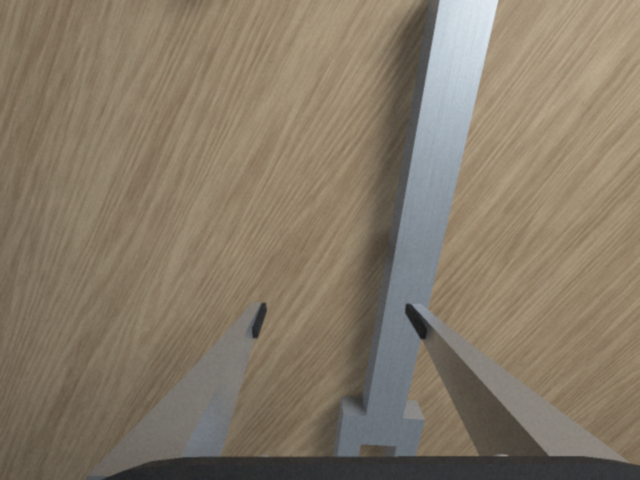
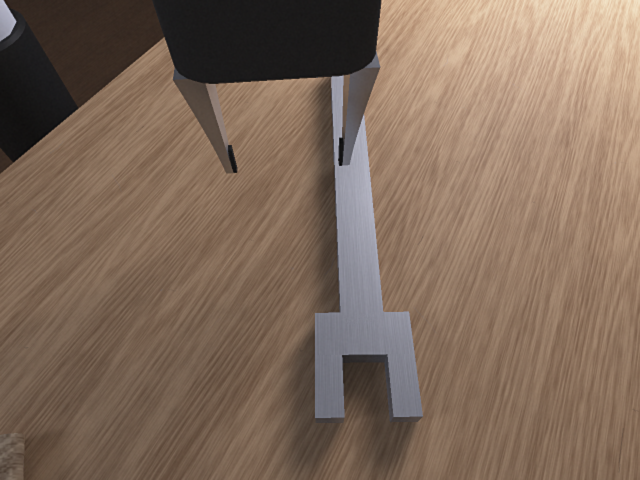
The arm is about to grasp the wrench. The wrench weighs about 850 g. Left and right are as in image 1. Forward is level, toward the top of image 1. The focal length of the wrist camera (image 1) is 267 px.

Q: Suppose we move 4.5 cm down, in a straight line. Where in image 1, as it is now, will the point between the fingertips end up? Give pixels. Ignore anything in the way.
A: (330, 269)

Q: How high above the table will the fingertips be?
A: -0.9 cm

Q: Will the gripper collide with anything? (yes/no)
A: yes
